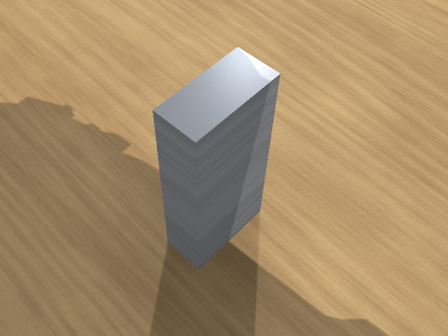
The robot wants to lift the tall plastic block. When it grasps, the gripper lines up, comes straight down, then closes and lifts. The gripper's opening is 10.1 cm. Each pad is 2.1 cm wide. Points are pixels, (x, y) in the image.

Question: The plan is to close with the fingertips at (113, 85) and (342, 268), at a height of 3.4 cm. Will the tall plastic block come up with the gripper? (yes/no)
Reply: yes
